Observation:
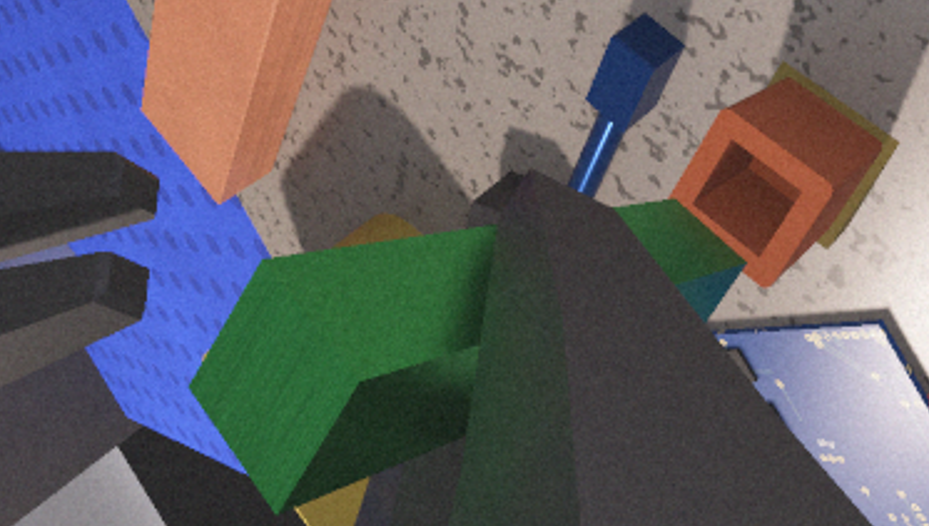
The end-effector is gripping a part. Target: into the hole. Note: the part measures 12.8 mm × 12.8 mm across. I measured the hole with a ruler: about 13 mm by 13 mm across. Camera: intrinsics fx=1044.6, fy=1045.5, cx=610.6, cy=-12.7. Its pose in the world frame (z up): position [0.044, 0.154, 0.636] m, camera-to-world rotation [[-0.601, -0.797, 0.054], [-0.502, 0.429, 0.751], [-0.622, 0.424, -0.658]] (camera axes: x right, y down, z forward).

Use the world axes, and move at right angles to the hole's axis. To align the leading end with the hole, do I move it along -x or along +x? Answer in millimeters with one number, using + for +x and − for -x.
2.6

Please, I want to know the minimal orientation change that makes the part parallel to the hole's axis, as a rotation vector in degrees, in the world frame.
[-6, -10, -3]

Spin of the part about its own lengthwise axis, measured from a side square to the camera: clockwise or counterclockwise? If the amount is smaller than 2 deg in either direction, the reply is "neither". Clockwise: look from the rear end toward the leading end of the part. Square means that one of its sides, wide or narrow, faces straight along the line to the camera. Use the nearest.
counterclockwise

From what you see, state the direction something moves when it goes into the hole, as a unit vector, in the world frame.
[-0.17, 0.36, -0.92]

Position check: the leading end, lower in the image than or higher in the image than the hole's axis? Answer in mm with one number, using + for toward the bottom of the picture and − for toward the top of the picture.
2.1

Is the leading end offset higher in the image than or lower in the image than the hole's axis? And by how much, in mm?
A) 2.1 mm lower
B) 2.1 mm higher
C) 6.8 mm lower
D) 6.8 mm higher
A

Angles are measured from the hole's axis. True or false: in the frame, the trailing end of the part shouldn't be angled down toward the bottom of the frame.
False

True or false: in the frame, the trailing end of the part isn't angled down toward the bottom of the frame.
True

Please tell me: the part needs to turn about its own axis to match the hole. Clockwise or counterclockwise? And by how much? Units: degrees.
0 deg

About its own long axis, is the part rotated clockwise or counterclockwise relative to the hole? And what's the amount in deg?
0 deg

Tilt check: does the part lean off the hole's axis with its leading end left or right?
right

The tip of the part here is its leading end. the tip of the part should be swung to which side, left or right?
left

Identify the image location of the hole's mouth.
[745, 198]

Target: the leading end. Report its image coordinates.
[684, 268]

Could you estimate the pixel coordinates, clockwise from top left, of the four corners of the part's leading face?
[675, 198], [747, 262], [694, 339], [624, 273]

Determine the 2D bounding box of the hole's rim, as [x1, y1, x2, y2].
[692, 139, 802, 257]

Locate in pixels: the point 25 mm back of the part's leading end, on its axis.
[584, 296]

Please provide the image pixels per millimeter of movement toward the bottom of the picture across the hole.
6.4

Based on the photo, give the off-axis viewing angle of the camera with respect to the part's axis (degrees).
27

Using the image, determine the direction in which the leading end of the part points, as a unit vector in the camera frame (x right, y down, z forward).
[0.50, 0.11, 0.86]

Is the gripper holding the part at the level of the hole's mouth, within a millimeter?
no

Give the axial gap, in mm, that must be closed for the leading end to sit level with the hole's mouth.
24.9 mm

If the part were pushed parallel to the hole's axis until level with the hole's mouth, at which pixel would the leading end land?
[754, 213]

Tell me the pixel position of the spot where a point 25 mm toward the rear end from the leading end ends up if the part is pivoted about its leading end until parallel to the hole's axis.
[587, 343]
